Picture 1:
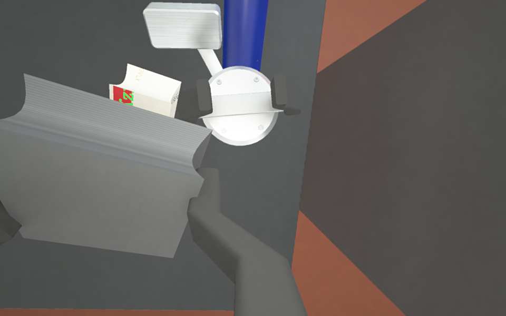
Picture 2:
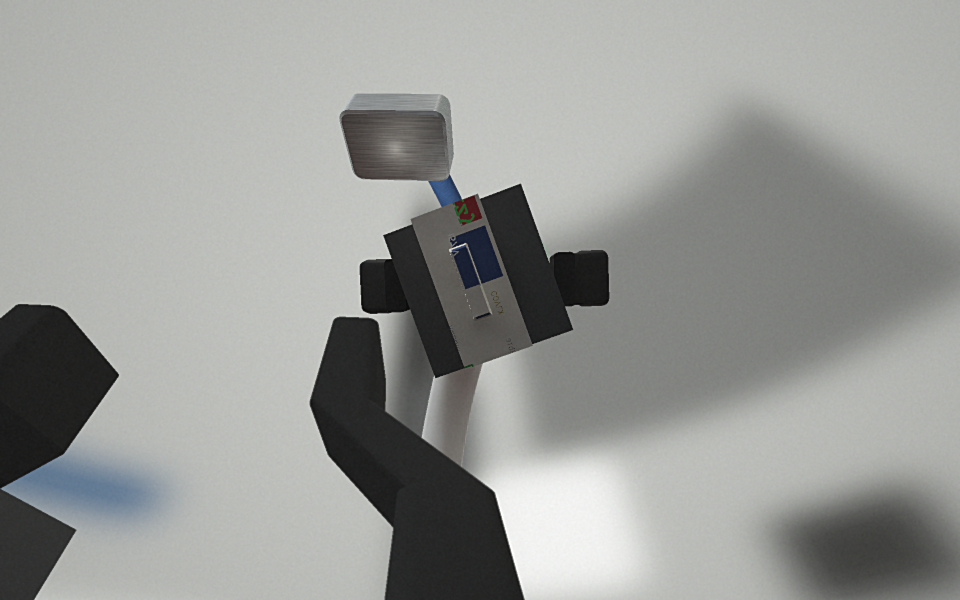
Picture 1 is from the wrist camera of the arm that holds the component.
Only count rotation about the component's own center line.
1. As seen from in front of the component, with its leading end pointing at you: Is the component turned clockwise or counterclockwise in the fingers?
counterclockwise

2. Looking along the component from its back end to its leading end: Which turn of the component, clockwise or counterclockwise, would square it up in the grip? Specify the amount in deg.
counterclockwise, 18°

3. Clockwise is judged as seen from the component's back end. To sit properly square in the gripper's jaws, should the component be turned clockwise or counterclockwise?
counterclockwise

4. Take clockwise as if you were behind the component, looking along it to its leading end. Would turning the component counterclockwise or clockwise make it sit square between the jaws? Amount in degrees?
counterclockwise, 18°
